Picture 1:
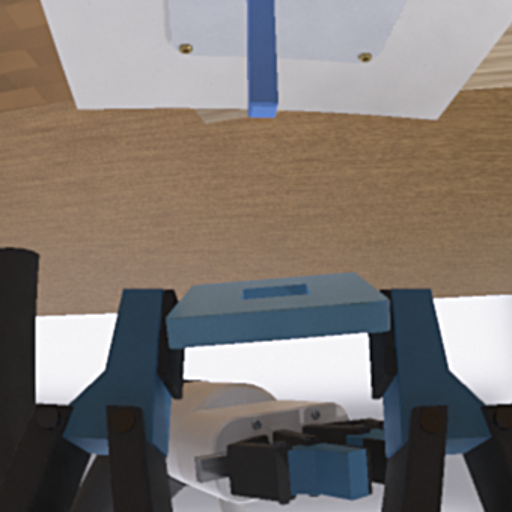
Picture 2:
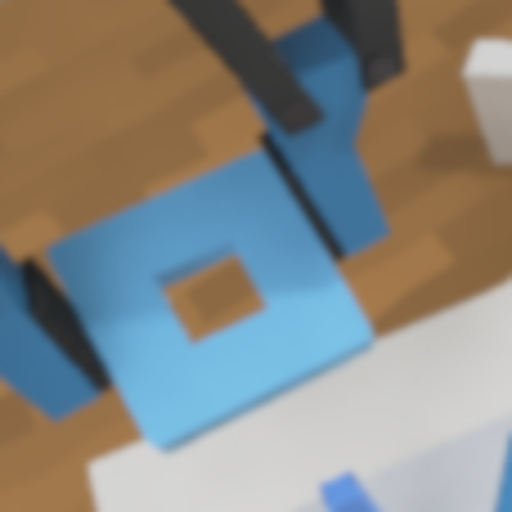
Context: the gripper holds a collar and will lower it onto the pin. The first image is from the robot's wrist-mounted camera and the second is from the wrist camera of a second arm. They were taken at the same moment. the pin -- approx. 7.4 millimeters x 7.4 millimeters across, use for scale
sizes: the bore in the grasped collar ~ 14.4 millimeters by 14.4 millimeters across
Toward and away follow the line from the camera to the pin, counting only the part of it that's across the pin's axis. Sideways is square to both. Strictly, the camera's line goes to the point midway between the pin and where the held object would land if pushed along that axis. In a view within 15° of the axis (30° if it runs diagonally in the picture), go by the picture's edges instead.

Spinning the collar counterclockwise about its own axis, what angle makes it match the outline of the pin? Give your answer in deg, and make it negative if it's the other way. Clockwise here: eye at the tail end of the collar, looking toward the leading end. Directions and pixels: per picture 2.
-7

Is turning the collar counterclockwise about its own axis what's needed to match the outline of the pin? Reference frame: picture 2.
no

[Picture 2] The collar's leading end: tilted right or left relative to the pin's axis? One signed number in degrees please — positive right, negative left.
0

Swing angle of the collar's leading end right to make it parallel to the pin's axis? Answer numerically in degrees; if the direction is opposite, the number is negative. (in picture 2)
0

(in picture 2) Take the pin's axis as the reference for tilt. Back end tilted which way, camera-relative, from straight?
Toward the camera.

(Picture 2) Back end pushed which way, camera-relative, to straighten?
Away from the camera.

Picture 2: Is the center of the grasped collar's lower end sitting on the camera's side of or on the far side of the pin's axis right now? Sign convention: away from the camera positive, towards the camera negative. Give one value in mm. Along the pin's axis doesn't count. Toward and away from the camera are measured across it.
12.1

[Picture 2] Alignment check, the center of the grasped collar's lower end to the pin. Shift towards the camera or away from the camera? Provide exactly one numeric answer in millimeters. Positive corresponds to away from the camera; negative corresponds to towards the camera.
-12.1
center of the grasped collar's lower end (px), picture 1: (275, 291)
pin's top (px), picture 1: (263, 112)
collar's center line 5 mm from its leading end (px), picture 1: (277, 314)
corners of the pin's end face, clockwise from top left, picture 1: (252, 106), (275, 107), (272, 117), (251, 117)
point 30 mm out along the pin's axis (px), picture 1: (265, 218)
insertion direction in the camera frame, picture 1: [-0.03, -0.97, 0.22]
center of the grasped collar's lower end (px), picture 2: (218, 304)
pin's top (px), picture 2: (338, 489)
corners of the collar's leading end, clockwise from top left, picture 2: (55, 260), (271, 161), (379, 346), (162, 458)
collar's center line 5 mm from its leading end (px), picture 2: (211, 294)
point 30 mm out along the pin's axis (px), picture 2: (282, 417)
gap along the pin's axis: 51.2 mm
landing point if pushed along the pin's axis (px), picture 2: (323, 444)
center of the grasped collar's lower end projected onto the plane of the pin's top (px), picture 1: (268, 87)
